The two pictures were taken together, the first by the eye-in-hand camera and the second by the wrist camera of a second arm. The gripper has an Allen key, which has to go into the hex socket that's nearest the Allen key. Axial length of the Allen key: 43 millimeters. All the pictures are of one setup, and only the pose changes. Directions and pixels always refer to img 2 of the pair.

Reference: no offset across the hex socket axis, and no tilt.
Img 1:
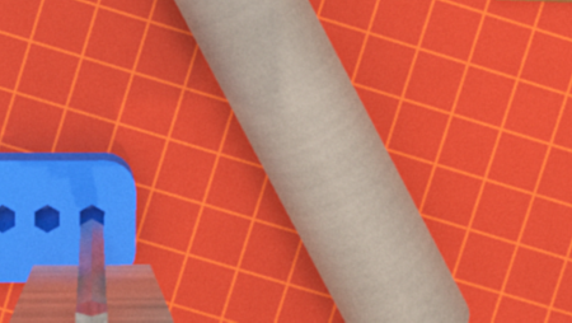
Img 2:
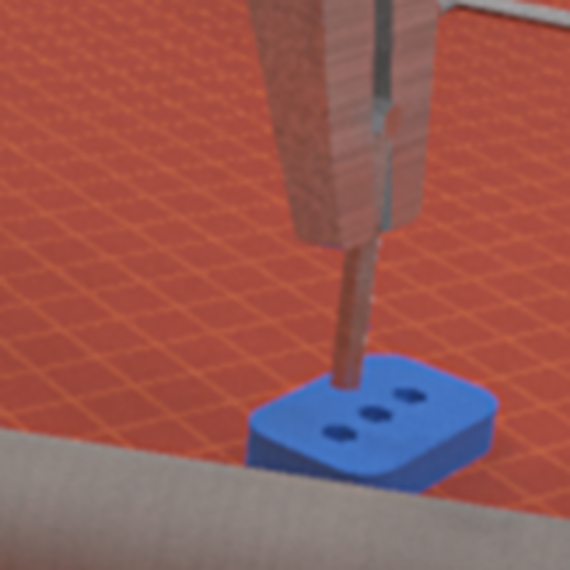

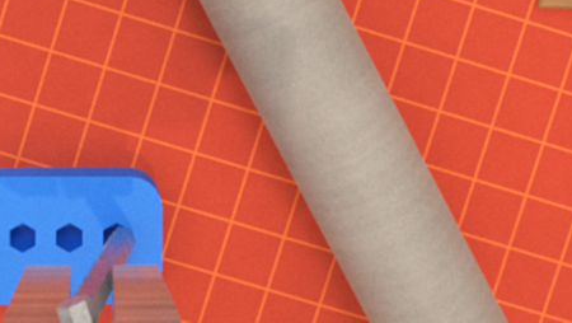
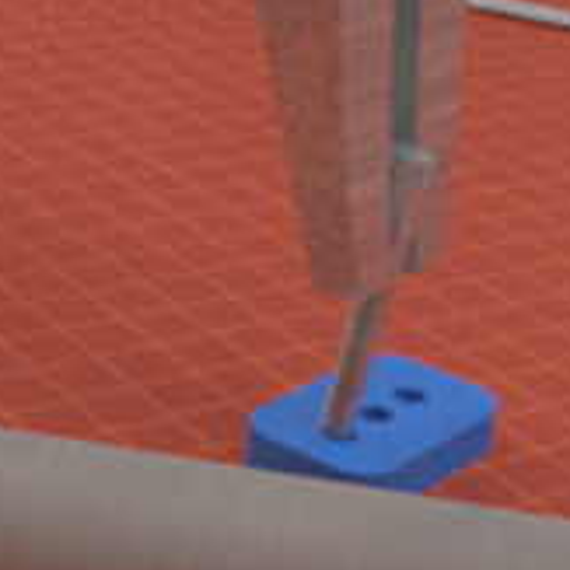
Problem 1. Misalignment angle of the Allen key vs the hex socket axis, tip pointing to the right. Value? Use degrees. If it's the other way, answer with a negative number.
-9
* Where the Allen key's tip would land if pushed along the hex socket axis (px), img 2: [334, 436]
